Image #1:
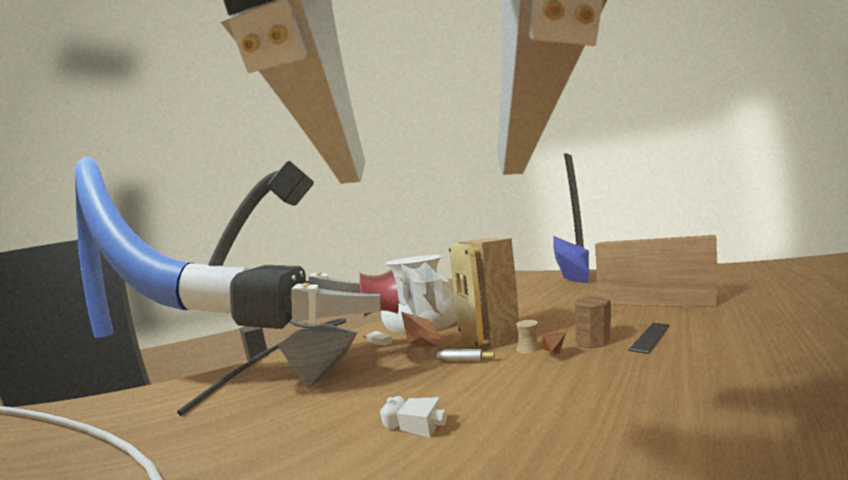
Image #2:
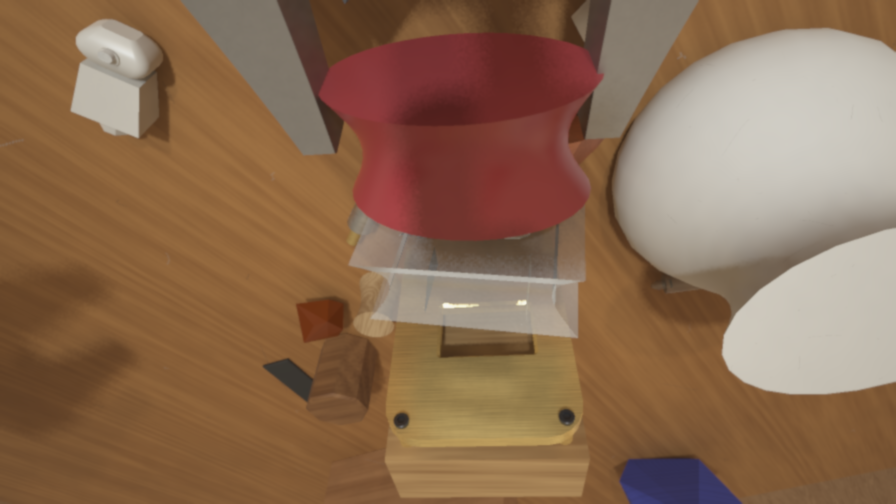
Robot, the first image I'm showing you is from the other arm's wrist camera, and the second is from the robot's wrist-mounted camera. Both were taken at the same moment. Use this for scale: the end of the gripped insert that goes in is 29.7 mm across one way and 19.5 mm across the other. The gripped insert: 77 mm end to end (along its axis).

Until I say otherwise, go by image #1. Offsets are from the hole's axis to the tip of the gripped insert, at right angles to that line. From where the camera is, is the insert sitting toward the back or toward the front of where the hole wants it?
front
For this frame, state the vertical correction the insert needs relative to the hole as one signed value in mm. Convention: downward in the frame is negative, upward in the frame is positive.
-2.4 mm
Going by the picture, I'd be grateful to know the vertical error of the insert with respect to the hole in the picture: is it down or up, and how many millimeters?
Up, 2.4 mm
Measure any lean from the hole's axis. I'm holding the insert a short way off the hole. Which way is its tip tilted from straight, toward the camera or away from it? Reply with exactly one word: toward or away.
away
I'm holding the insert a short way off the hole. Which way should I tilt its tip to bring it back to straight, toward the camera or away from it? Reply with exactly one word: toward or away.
toward
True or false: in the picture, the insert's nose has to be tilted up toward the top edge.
True
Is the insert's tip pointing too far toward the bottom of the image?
Yes
